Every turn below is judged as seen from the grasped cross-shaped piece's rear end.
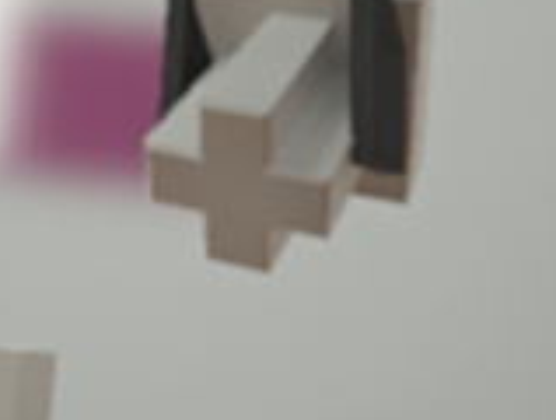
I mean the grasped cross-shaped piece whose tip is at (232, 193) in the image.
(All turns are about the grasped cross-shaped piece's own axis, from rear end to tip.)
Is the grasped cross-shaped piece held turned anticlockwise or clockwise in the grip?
anticlockwise
